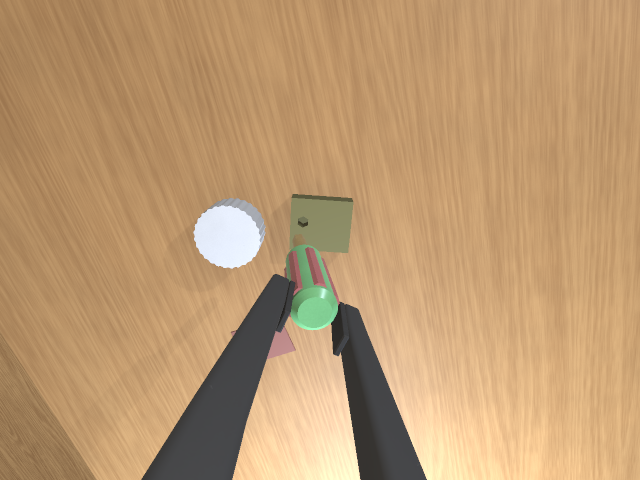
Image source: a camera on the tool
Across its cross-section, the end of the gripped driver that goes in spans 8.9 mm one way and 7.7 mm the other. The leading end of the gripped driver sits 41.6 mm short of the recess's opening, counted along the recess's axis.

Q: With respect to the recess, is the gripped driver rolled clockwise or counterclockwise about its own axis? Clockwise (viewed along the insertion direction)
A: clockwise
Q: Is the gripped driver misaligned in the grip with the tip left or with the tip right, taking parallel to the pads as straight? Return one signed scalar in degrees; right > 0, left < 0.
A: -7
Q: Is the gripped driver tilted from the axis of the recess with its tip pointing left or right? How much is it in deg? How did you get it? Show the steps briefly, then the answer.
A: Tip at (298, 239)
50 mm back along its center line: (305, 268)
If it were straight, that would be at (293, 270)
The difference has a component of 11.2 px right
At about 1.83 px/mm, that's 11.2 / 1.83 = 6.1 mm
Its rear end leans asin(6.1 / 50) = 7° that way, so its tip points left
=> 7° left
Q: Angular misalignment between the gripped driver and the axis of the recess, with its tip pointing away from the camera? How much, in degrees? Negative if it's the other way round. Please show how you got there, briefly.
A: Tip at (298, 239)
50 mm back along its center line: (305, 268)
If it were straight, that would be at (293, 270)
The difference has a component of 4.1 px closer to the camera
At about 1.67 px/mm, that's 4.1 / 1.67 = 2.5 mm
Its rear end leans asin(2.5 / 50) = 3° that way, so its tip points farther from the camera
=> 3
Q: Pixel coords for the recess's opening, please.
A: (302, 222)
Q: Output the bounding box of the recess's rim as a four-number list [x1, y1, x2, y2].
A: [297, 216, 308, 227]
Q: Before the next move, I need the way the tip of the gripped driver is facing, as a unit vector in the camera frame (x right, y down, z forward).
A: [-0.12, -0.31, 0.94]
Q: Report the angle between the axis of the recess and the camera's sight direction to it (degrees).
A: 17
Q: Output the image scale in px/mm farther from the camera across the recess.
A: 1.2
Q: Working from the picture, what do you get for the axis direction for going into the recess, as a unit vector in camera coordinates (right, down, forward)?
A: [0.00, -0.34, 0.94]
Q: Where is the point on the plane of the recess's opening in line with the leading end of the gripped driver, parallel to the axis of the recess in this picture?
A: (301, 221)
